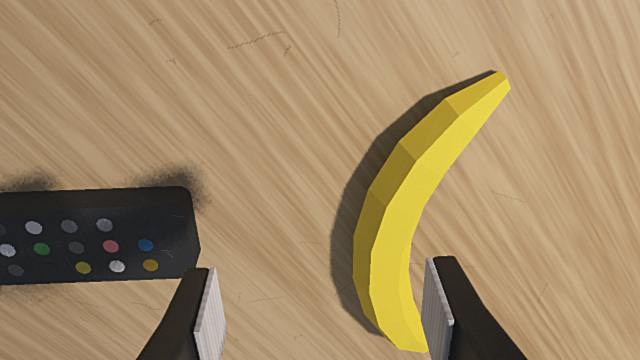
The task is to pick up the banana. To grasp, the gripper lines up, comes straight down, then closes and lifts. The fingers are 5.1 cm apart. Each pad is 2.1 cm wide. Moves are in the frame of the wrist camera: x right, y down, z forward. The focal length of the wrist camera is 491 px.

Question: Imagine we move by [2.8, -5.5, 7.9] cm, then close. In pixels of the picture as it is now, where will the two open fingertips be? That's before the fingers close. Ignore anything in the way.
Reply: [328, 118] and [451, 113]

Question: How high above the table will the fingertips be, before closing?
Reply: 1.5 cm

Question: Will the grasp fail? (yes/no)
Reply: yes

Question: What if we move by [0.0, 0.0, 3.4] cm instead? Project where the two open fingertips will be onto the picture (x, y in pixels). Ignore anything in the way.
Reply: [242, 273] and [400, 266]

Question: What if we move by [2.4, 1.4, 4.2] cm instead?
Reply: [317, 310] and [467, 303]

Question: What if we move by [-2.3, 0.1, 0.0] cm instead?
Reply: [129, 301] and [330, 292]
